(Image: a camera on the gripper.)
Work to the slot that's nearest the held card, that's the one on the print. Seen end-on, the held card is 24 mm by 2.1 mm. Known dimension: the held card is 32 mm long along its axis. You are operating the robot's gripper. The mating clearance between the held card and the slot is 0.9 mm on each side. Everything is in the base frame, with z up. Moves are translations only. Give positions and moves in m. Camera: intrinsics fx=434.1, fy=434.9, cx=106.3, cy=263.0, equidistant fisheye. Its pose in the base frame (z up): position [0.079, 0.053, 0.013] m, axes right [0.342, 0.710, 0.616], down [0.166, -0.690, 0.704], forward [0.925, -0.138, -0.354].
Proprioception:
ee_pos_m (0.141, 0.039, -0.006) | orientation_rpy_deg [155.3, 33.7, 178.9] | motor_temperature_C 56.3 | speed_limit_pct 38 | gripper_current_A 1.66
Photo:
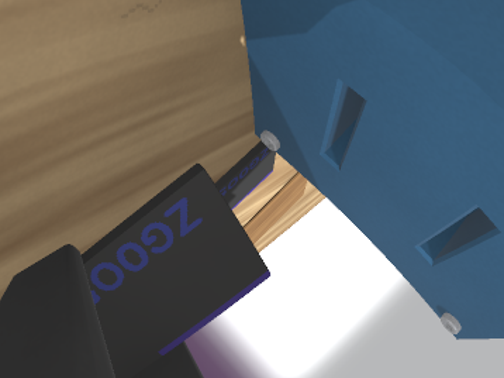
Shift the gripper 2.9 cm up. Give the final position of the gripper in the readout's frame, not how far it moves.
(0.141, 0.039, 0.023)
